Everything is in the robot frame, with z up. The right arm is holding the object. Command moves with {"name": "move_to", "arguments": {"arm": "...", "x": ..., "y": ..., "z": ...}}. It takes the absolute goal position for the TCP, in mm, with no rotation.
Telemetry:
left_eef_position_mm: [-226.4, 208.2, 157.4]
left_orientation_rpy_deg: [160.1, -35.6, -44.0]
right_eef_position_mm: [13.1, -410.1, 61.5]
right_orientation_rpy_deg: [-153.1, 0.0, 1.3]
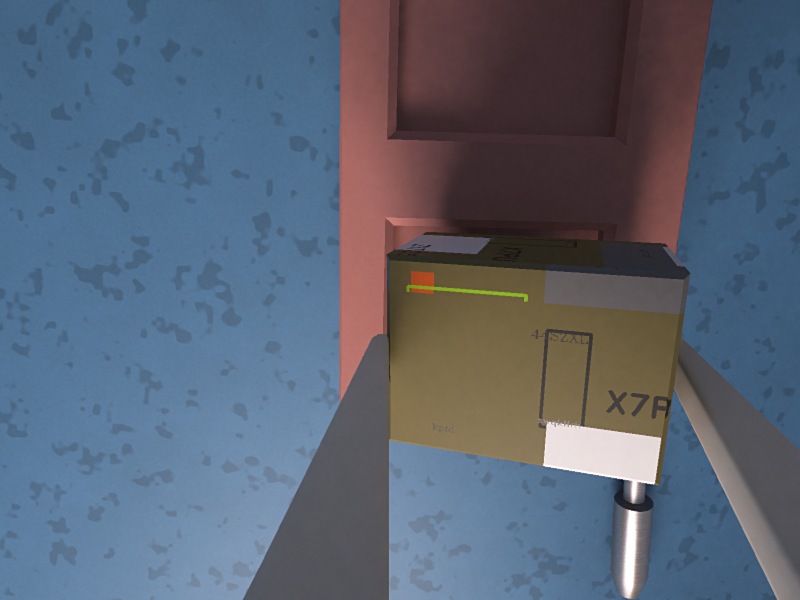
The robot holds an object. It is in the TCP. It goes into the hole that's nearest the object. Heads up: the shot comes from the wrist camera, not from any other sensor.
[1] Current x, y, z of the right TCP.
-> [13.1, -410.1, 61.5]
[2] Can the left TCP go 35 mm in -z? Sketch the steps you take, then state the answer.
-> Now at [-226.4, 208.2, 157.4]
Move by [0.0, 0.0, -35.0]
x: -226.4 + 0.0 = -226.4
y: 208.2 + 0.0 = 208.2
z: 157.4 - 35.0 = 122.4
So: {"name": "move_to", "arguments": {"arm": "left", "x": -226.4, "y": 208.2, "z": 122.4}}
